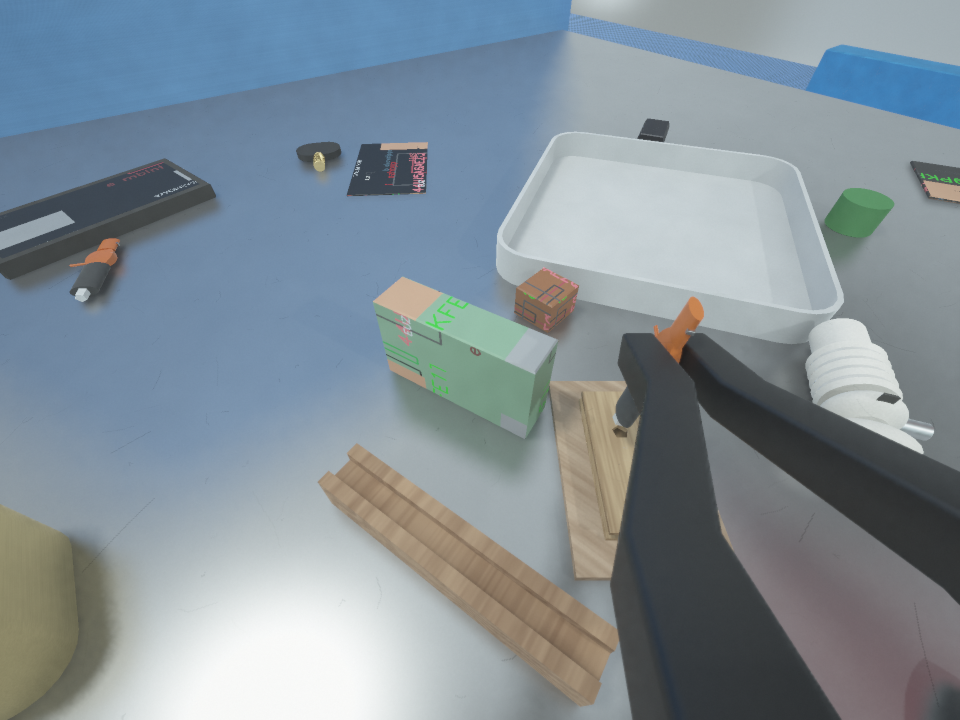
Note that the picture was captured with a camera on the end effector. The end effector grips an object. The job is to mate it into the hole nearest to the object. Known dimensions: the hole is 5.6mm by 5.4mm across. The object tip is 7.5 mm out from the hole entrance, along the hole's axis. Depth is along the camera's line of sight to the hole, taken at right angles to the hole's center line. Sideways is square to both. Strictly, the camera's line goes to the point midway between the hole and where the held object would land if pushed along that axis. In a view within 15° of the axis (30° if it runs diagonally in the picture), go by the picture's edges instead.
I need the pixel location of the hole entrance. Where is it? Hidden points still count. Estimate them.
[620, 431]
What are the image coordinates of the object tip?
[619, 420]
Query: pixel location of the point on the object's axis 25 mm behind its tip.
[649, 376]
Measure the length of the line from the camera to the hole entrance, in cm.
15.9 cm
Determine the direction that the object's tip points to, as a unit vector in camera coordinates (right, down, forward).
[-0.11, 0.64, 0.76]
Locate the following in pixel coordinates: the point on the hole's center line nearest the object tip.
[625, 420]
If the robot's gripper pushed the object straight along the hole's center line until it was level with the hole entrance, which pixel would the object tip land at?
[613, 432]
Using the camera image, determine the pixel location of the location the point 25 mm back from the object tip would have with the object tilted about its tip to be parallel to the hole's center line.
[640, 374]
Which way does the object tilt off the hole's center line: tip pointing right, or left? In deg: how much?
6 degrees left
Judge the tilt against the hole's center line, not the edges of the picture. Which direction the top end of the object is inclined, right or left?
It is inclined to the right.
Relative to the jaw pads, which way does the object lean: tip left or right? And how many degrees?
6 degrees left
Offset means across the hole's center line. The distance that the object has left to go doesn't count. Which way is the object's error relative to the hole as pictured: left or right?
Left
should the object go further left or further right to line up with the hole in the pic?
further right
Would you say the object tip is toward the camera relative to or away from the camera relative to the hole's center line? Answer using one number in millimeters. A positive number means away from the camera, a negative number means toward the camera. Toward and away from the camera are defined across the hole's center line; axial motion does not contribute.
-1.5
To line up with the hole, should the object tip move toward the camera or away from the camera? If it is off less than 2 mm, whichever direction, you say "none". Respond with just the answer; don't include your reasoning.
none
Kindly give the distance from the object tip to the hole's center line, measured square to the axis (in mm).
2.4
